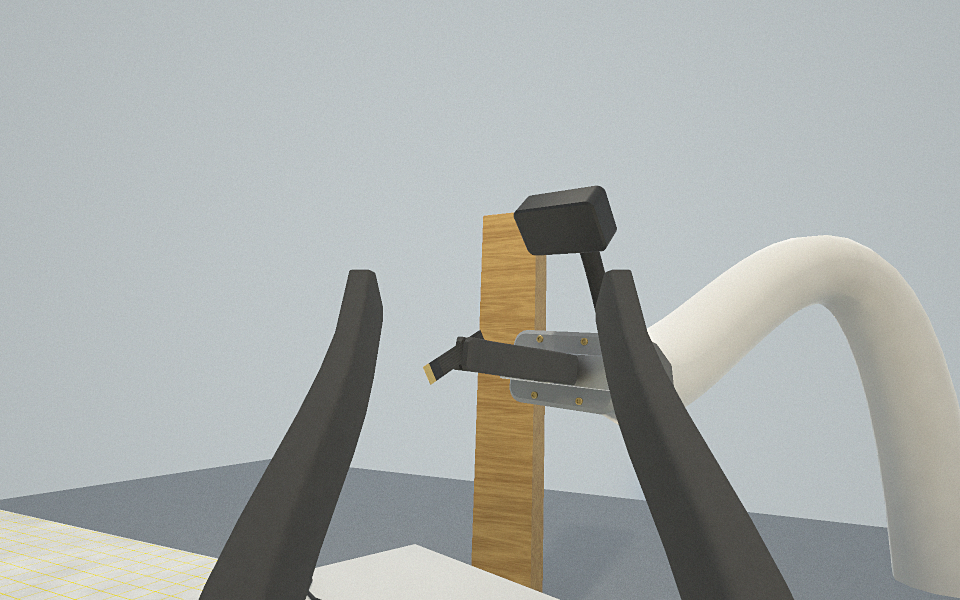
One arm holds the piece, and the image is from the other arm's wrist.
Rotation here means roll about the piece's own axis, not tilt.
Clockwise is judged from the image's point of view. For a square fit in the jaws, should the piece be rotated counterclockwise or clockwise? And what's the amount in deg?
12° clockwise
